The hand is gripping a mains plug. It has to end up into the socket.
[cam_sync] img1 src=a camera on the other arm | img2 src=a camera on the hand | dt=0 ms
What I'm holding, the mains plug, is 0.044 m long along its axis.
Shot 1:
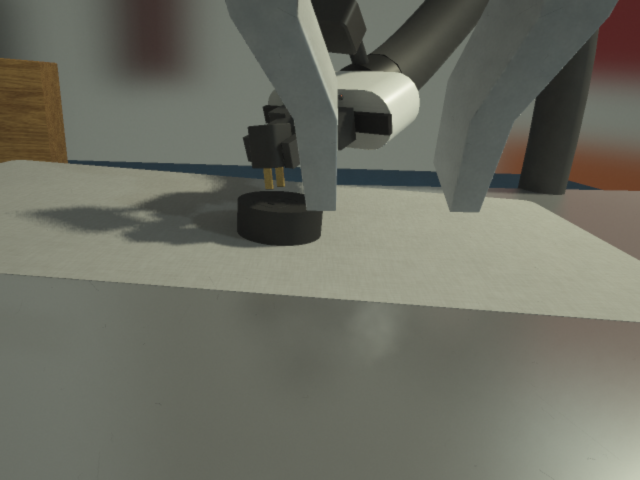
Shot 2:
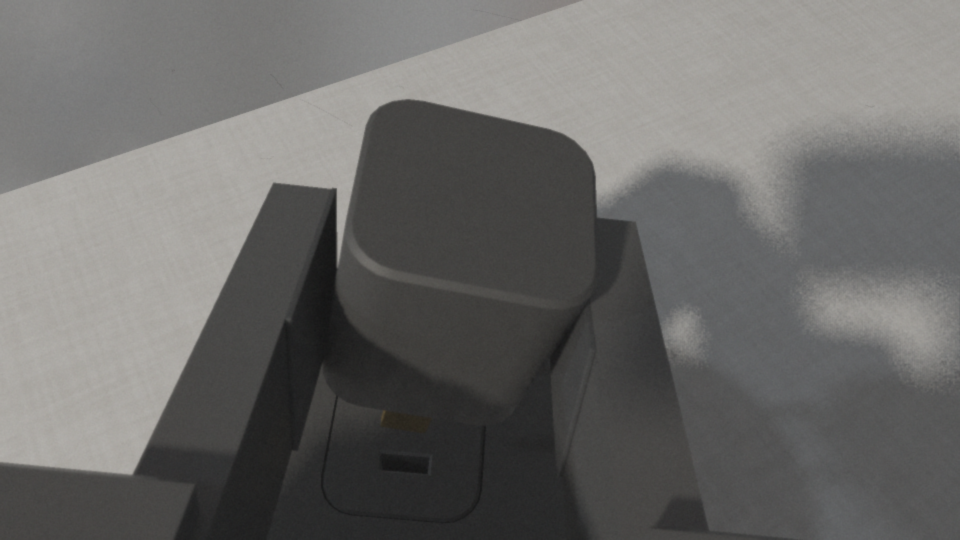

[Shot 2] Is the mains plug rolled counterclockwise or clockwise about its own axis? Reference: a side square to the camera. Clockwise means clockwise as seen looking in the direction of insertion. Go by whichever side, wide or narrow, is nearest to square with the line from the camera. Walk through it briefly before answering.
Across its leading end, its midline runs from [386, 381] to [429, 388]
Square to the camera, that would run from [387, 377] to [428, 392]
So it's rolled about 12° counterclockwise
Final answer: Counterclockwise

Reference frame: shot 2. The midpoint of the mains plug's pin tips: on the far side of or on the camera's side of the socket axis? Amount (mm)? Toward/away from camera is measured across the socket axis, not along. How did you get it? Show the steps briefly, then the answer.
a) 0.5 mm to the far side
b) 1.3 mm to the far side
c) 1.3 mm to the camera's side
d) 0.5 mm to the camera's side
Shot 2: leading end at [408, 384], socket at [409, 422]
Shot 1: leading end at [275, 188], socket at [275, 202]
Let g be the gap along the axis, d the offset away from shot 2's camera, and s the offset to the right in shot 2
s ≈ 0.1 mm
In shot 2 it looks 5.3 mm out along the axis: 0.4 g + 0.92 d = 5.3
In shot 1 it looks 9.8 mm out along the axis: 0.97 g - 0.22 d + 0.13 s = 9.8
Solving: g = 10.4 mm, d = 1.3 mm
Final answer: b

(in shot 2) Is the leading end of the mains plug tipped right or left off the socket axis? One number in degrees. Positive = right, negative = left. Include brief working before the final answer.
Leading end at [408, 384]
30 mm back along its center line: [451, 270]
If it were straight, that would be at [403, 265]
The difference has a component of 47.9 px right
At about 8.89 px/mm, that's 47.9 / 8.89 = 5.4 mm
Its rear end leans asin(5.4 / 30) = 10° that way, so its leading end points left
Final answer: -10

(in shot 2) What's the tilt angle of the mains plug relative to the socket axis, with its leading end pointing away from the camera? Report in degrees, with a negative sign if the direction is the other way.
+1
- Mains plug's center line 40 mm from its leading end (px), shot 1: [269, 130]
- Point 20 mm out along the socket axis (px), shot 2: [406, 361]
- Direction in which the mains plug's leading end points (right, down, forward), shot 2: [-0.23, 0.56, 0.80]
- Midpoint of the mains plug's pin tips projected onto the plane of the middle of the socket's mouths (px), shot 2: [409, 414]
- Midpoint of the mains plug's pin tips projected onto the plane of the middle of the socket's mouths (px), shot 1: [274, 202]
